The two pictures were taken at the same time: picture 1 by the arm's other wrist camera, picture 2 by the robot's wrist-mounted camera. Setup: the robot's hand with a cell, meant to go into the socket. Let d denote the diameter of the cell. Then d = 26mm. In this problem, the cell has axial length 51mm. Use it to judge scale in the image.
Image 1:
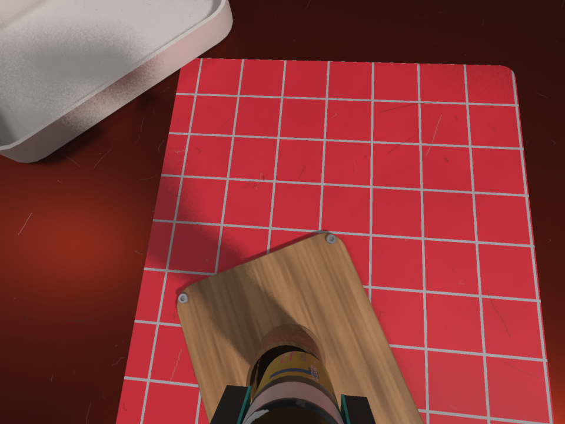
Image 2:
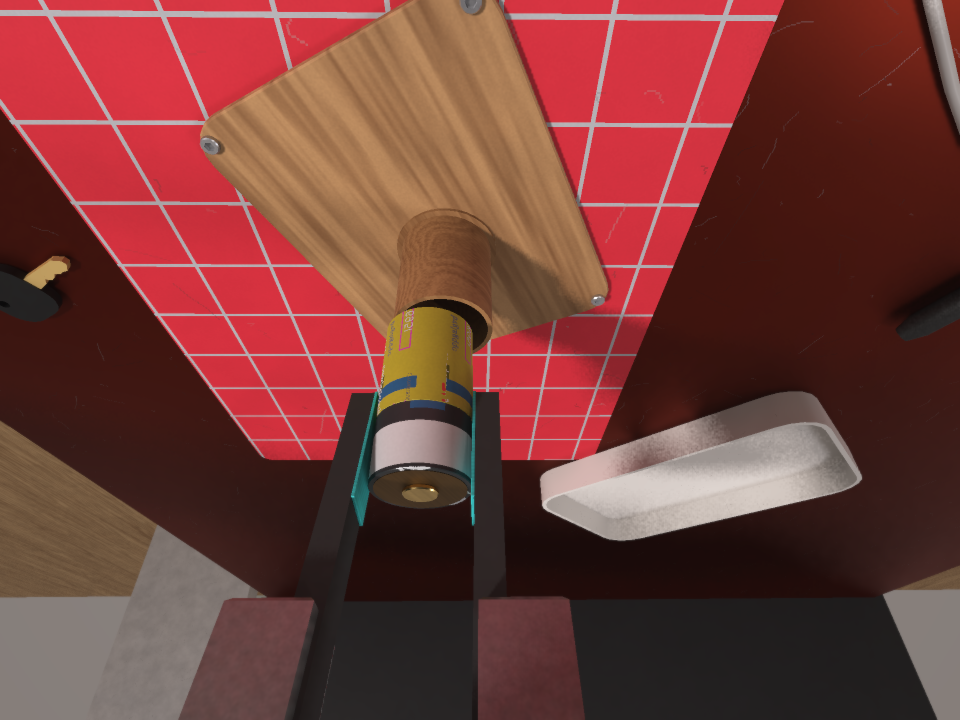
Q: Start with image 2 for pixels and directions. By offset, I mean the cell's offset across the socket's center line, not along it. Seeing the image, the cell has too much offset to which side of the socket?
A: The left

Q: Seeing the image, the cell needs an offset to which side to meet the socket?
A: The right
